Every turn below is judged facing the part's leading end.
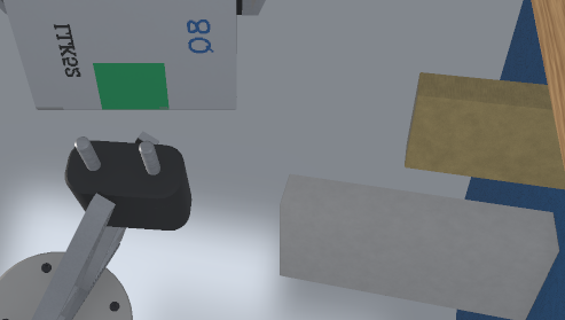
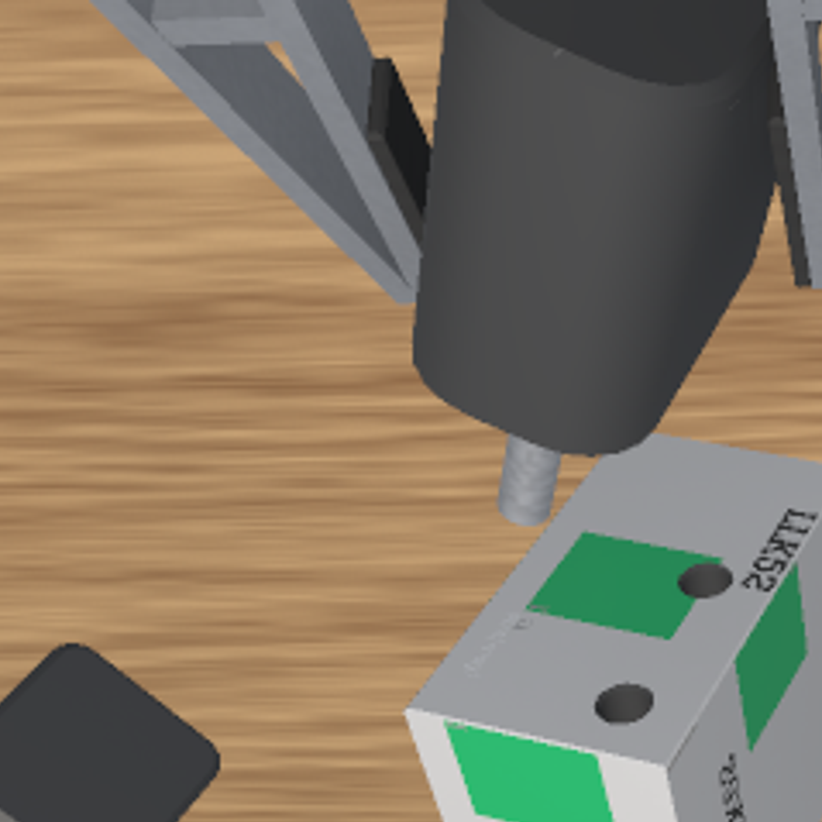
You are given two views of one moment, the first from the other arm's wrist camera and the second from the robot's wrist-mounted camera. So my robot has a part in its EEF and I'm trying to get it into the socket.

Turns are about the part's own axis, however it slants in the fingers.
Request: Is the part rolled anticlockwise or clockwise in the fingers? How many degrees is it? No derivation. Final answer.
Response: anticlockwise, 16°

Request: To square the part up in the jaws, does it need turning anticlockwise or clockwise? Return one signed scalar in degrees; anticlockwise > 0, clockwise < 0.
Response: -16

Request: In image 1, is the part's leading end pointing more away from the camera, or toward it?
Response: toward
